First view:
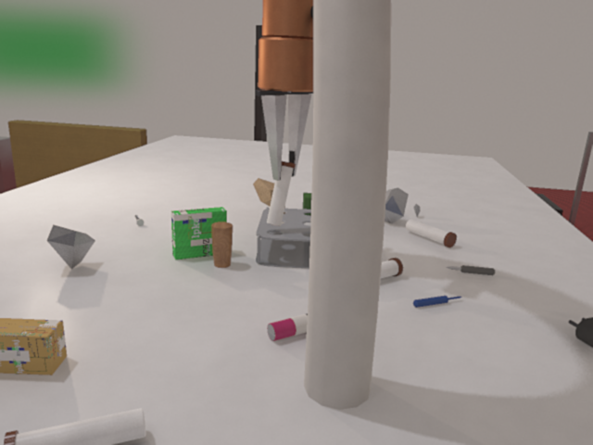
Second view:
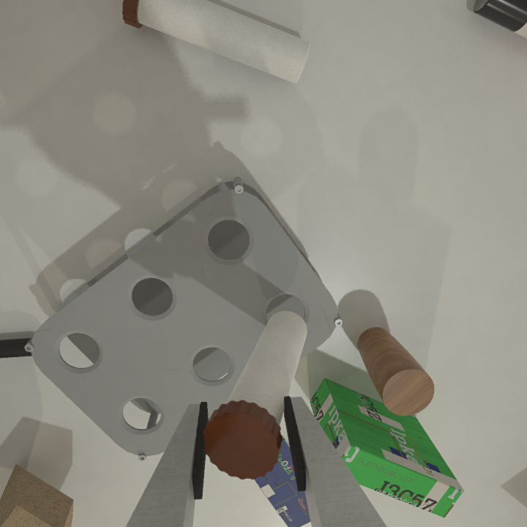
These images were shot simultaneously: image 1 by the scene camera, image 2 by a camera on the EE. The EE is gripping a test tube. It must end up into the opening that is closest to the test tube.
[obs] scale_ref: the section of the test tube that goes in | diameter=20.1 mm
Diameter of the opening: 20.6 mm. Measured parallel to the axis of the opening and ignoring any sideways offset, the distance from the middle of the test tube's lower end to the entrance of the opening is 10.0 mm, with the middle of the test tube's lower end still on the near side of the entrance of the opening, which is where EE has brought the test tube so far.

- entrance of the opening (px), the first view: [275, 232]
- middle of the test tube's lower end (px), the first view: [273, 224]
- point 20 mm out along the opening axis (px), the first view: [275, 218]
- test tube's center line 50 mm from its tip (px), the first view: [281, 189]
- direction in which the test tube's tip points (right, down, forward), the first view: [-0.21, 0.97, 0.07]
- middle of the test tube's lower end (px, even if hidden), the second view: [287, 328]
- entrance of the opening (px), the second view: [286, 313]
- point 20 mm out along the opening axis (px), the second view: [291, 330]
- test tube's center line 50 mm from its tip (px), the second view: [265, 382]
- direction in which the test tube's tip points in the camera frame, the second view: [0.22, -0.28, 0.93]
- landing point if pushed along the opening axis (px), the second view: [285, 320]
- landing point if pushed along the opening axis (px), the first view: [273, 231]
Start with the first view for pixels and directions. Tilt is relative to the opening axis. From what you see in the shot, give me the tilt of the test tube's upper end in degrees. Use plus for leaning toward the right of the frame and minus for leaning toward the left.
10°
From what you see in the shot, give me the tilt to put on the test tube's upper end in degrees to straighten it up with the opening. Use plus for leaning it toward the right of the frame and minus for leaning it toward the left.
-10°
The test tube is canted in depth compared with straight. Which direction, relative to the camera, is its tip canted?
Toward the camera
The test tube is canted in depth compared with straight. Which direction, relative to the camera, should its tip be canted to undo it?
Away from the camera
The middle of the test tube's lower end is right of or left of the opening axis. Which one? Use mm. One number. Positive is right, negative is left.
-3
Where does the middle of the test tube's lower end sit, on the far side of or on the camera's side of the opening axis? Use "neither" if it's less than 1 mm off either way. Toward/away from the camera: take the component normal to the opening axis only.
far side
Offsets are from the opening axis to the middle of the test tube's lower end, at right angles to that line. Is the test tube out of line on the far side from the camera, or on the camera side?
On the far side from the camera, 3 mm.
